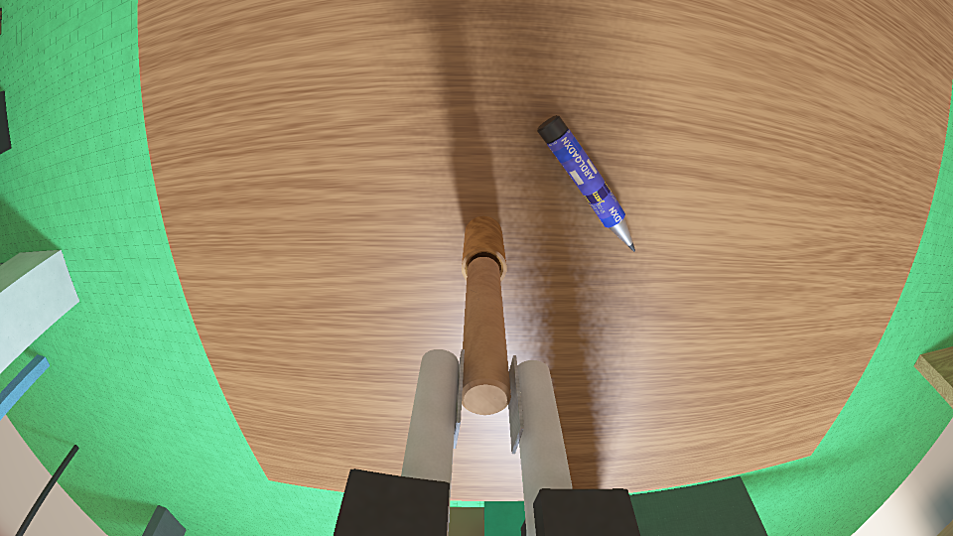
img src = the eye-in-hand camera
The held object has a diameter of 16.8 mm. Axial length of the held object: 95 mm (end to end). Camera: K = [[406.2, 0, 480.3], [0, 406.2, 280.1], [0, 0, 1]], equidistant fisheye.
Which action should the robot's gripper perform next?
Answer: It's lined up and straight, so push it straight in.
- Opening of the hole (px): [484, 268]
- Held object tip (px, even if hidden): [483, 270]
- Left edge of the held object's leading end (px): [469, 270]
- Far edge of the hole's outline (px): [484, 283]
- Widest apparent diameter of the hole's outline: 34 px
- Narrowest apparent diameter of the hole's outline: 31 px
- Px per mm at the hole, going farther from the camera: 1.7
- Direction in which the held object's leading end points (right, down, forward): [0.00, -0.46, 0.89]
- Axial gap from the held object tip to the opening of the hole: 1.2 mm
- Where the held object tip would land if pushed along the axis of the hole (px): [483, 269]
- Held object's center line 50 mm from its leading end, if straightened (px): [484, 324]
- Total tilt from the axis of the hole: 0°
